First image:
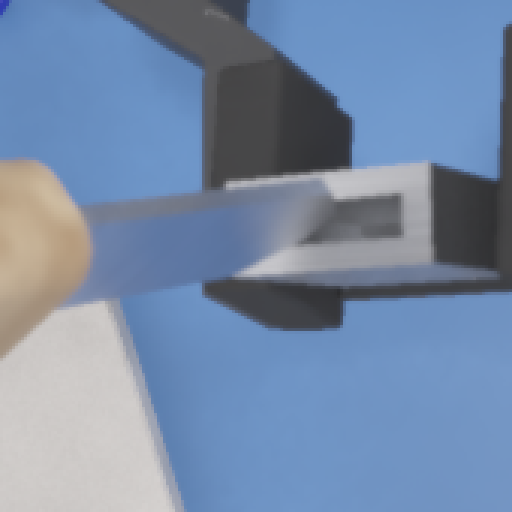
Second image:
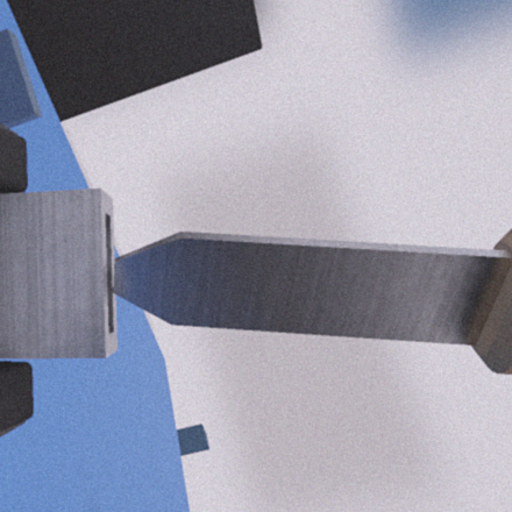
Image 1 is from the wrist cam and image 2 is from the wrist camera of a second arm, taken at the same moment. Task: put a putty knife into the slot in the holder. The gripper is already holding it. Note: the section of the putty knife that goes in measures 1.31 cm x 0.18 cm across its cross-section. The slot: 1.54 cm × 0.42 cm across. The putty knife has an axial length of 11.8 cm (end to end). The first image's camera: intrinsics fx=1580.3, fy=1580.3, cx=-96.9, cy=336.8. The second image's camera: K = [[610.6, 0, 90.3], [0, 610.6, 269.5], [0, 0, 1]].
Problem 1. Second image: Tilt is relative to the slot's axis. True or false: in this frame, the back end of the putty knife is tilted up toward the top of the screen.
False
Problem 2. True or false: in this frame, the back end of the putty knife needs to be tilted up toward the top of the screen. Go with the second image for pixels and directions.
True
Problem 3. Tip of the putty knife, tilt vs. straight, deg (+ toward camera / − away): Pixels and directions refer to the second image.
7.8°
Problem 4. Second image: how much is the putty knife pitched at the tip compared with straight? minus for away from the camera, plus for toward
+7.8°
